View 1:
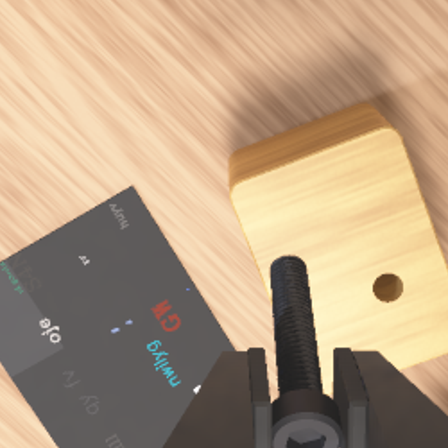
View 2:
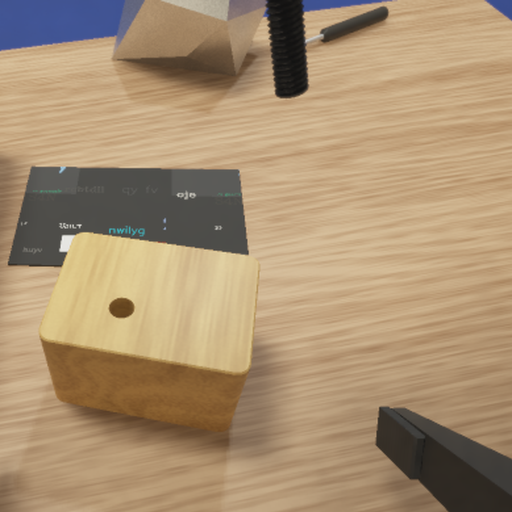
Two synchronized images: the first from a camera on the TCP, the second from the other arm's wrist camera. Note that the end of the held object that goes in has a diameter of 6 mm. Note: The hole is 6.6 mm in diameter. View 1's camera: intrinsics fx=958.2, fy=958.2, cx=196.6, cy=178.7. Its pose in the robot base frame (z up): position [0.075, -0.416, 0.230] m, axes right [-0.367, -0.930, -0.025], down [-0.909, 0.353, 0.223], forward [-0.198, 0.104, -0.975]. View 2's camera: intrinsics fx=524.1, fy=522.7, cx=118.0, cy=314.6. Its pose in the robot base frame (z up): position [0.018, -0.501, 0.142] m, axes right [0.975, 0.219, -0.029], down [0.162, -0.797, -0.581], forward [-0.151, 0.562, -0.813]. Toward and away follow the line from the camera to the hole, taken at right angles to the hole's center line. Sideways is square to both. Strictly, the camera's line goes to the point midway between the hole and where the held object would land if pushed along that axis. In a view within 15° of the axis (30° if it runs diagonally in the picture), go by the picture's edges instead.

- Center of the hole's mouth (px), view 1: (388, 287)
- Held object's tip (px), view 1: (288, 269)
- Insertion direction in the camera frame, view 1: [0.02, -0.22, 0.97]
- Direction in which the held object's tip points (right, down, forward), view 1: [0.02, -0.53, 0.85]
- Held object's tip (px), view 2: (291, 91)
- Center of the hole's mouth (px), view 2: (121, 307)
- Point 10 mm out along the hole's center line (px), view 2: (120, 283)
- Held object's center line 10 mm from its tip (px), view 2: (286, 33)
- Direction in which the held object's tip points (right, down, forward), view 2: [0.30, 0.69, 0.66]
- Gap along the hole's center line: 53.3 mm
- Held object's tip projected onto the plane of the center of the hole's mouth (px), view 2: (243, 278)
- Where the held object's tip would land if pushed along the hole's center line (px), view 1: (270, 189)
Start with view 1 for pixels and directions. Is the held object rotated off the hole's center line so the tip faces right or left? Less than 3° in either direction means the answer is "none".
Right
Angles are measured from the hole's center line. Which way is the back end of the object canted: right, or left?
It's canted left.
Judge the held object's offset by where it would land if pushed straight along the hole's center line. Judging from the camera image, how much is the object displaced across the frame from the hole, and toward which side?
15.4 mm toward the left
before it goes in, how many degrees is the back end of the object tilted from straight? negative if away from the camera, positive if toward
-18°
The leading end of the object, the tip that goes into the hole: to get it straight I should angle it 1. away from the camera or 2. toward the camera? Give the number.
1
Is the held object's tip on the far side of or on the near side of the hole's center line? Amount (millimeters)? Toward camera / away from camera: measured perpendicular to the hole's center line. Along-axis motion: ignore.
29.5 mm to the near side
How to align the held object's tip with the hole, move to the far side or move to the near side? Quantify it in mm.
29.5 mm to the far side
